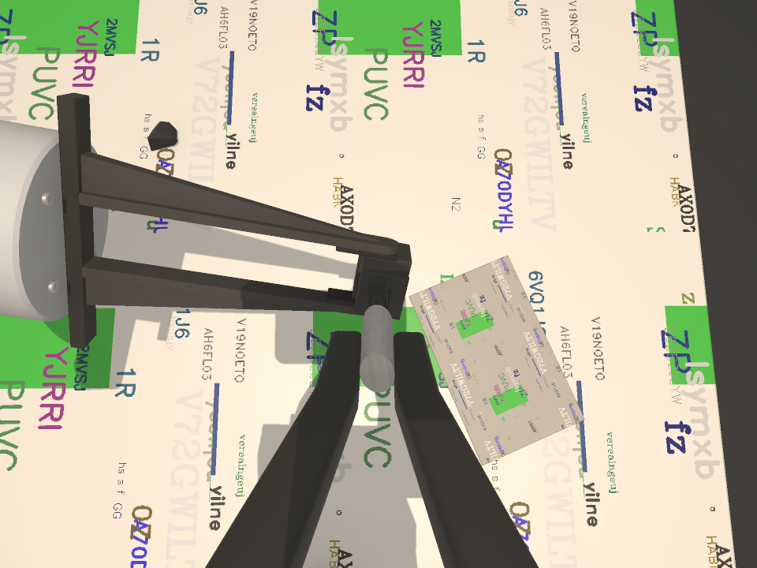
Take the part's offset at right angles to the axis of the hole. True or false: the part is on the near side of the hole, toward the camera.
True

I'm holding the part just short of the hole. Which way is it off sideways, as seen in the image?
Left.

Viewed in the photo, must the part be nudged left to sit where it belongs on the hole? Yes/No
No

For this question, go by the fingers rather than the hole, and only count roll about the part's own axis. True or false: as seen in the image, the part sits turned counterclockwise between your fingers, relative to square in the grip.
True

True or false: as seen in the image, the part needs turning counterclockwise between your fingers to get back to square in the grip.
False

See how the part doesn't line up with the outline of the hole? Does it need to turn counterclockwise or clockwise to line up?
clockwise

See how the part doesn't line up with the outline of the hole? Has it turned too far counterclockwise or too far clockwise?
counterclockwise

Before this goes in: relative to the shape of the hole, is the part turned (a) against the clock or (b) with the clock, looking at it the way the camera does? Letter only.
a
